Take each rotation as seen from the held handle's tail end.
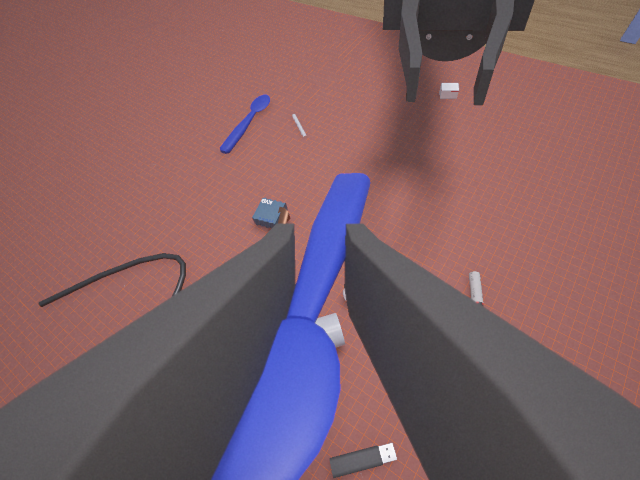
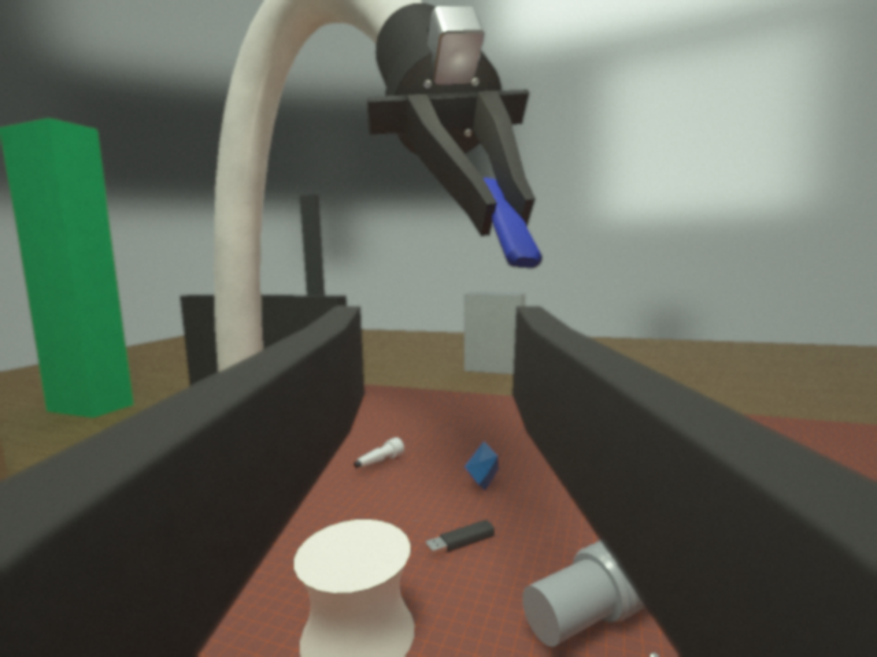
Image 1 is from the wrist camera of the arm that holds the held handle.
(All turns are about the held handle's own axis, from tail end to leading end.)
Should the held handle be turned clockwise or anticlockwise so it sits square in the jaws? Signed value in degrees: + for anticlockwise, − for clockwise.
-6.6
